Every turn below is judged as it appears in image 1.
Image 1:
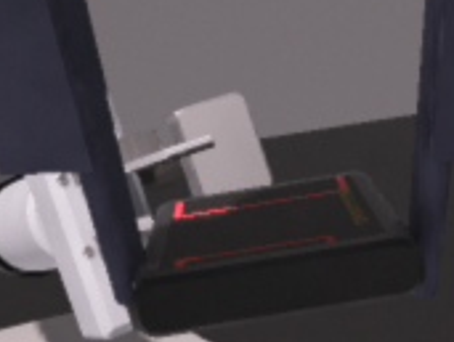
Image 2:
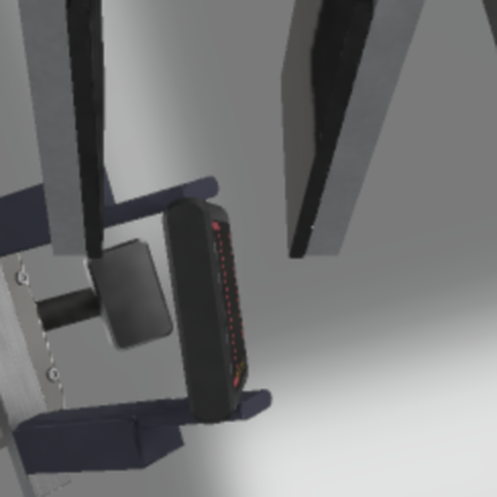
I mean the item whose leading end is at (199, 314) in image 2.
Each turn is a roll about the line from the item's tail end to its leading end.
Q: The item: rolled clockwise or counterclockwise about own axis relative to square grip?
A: Counterclockwise
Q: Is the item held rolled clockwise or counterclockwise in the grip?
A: Counterclockwise
